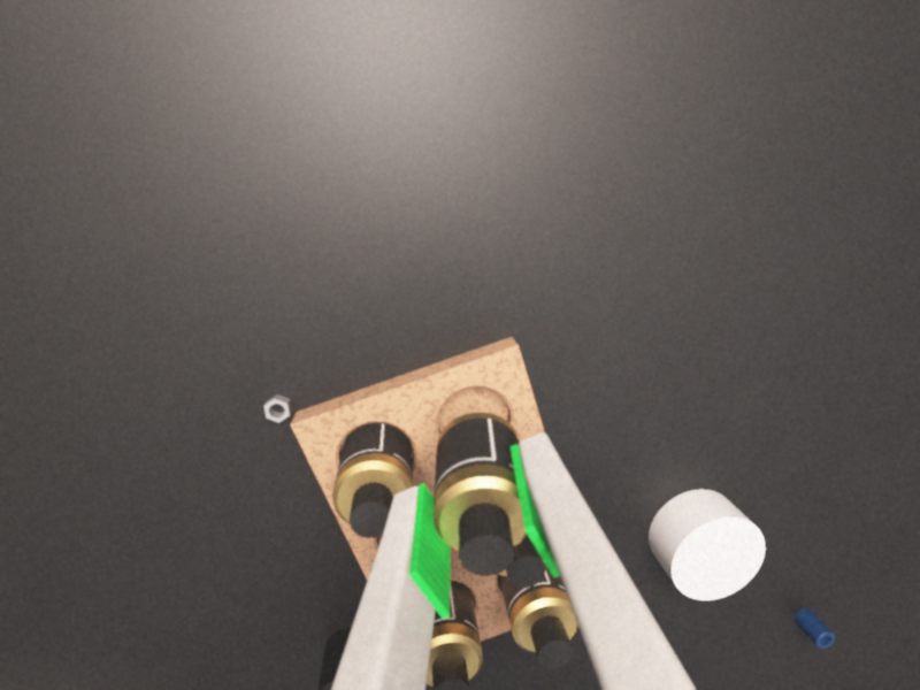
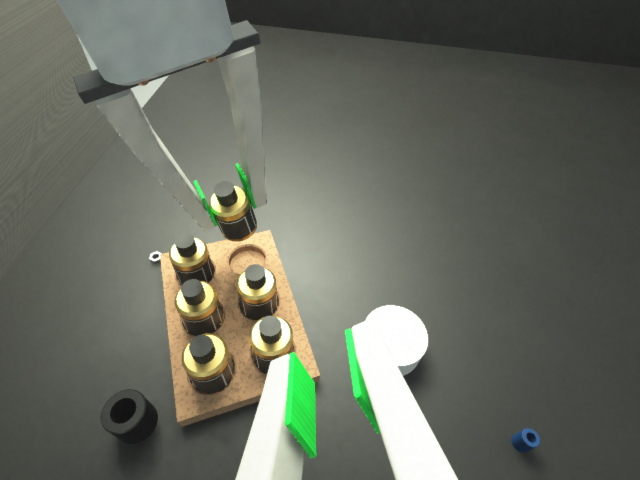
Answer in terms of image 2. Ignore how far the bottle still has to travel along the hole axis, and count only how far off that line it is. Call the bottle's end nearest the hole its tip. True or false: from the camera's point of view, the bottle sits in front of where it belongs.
False

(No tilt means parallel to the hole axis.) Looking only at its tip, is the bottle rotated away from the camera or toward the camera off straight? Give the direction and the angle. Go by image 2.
Away from the camera, 5°

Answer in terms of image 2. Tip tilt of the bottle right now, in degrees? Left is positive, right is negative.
-7°

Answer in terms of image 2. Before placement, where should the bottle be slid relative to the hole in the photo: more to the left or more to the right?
It should be slid more to the right.

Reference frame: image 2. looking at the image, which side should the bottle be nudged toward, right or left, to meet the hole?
right

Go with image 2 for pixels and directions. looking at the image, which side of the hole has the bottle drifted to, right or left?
left
